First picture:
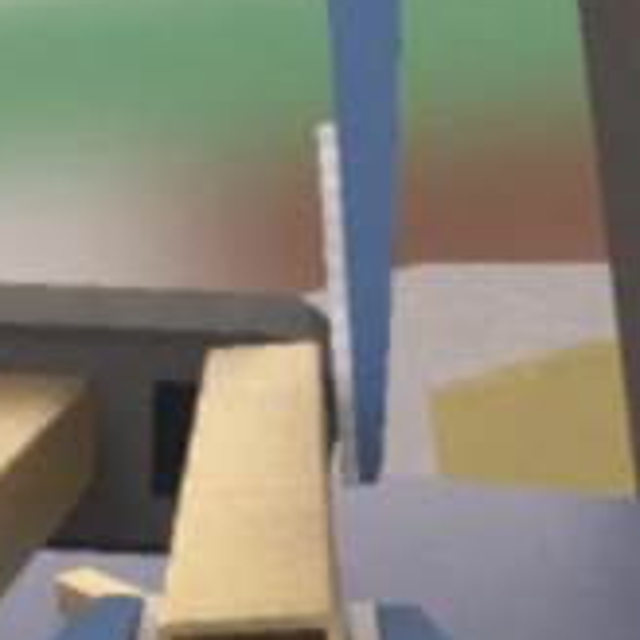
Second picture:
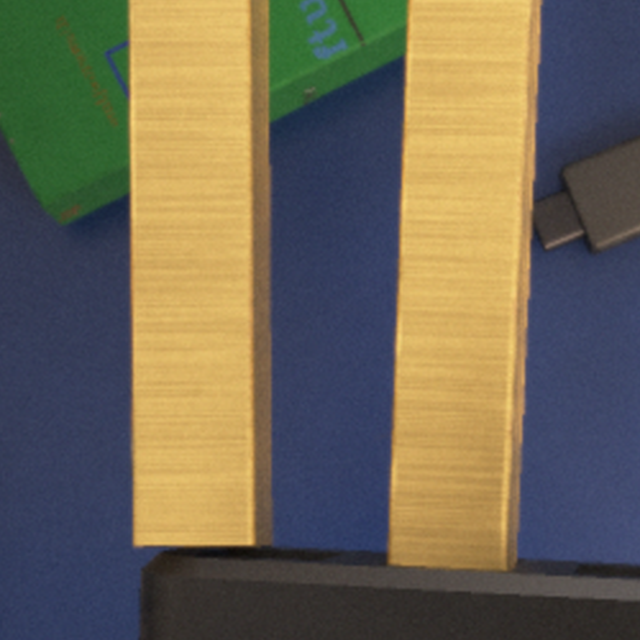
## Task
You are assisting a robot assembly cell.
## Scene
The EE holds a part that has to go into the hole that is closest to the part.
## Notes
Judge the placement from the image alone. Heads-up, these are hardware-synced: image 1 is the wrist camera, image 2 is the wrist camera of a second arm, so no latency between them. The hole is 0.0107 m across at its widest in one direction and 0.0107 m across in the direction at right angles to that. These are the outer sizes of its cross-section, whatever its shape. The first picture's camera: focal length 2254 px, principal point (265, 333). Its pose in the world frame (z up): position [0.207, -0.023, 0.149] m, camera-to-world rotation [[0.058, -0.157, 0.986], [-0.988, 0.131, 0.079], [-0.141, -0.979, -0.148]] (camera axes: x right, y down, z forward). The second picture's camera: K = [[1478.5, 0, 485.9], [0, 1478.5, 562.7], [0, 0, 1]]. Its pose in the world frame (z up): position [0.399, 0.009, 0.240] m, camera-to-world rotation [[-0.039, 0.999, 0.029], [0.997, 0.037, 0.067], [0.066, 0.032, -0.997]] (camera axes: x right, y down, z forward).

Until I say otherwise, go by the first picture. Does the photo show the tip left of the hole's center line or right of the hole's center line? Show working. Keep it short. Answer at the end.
Tip at (266, 401), hole at (211, 441)
Gap along the axis ≈ 0.7 mm
Pushed straight in, it lands at (267, 400)
Its miss has a component of 55.6 px right
Scale that way ≈ 11.22 px/mm
Offset = 55.6 / 11.22 = 5.0 mm
So: right
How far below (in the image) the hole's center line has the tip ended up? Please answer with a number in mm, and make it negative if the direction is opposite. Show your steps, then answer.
Tip at (266, 401), hole at (211, 441)
Gap along the axis ≈ 0.7 mm
Pushed straight in, it lands at (267, 400)
Its miss has a component of 42.0 px up in the image
Scale that way ≈ 11.06 px/mm
Offset = 42.0 / 11.06 = 3.8 mm
So: -3.8
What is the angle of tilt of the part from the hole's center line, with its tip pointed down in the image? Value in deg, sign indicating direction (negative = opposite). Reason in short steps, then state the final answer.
Tip at (266, 401)
50 mm back along its center line: (259, 557)
If it were straight, that would be at (218, 509)
The difference has a component of 48.9 px down in the image
At about 14.7 px/mm, that's 48.9 / 14.7 = 3.3 mm
Its back end leans asin(3.3 / 50) = 4° that way, so its tip points up in the image
So: -4
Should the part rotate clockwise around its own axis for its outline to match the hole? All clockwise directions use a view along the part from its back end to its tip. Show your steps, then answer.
Across its tip, its midline runs from (210, 404) to (323, 397)
Matched to the hole, that would run from (210, 399) to (323, 403)
So it's rolled about 5° counterclockwise
So: yes
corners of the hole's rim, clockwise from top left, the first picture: (153, 380), (273, 385), (269, 503), (150, 497)
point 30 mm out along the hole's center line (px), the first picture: (177, 505)
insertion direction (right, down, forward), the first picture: [0.06, -0.11, 0.99]
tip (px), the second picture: (205, 545)
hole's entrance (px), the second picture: (272, 553)
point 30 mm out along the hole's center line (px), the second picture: (283, 202)
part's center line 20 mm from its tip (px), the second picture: (203, 308)
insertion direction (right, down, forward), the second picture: [-0.04, 1.00, 0.07]
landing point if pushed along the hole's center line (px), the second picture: (204, 553)
